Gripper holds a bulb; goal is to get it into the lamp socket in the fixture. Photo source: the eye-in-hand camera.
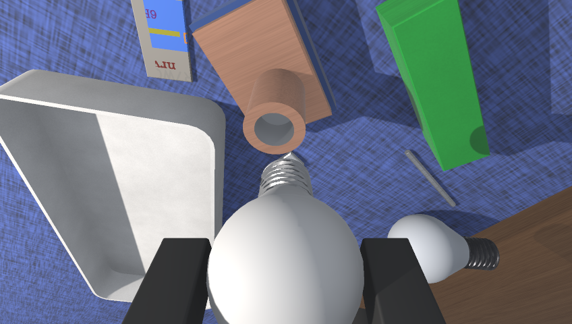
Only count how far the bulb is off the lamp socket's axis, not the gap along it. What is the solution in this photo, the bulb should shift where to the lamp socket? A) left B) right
A

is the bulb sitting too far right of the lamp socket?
yes

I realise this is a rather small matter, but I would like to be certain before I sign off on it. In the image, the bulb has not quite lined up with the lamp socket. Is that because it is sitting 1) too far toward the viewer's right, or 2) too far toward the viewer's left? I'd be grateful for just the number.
1

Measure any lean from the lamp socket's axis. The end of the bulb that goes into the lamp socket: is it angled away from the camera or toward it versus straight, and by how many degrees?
Away from the camera, 13°

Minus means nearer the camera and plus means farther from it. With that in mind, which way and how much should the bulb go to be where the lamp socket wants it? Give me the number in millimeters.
+4.1 mm

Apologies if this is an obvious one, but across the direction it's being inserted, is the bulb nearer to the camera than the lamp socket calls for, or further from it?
nearer

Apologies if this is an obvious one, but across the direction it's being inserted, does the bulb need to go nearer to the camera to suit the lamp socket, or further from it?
further
